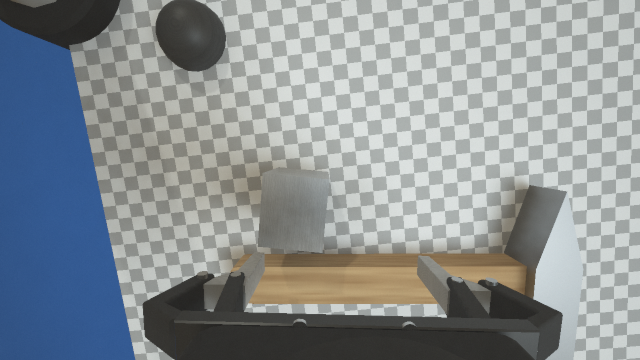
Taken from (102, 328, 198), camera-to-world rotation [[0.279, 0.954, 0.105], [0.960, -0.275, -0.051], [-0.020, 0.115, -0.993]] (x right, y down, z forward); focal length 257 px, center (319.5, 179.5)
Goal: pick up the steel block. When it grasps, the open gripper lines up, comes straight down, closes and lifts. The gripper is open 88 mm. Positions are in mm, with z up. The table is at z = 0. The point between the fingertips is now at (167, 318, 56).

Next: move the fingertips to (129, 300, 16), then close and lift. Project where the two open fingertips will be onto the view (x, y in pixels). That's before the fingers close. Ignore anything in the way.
(238, 196) and (360, 198)

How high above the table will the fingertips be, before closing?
16 mm

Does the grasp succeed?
Yes.

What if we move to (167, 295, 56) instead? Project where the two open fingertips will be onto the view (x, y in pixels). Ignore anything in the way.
(226, 272) and (377, 275)

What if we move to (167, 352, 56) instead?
(320, 246) and (476, 249)

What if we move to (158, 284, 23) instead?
(226, 242) and (350, 245)

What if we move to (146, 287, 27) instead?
(221, 227) and (349, 230)
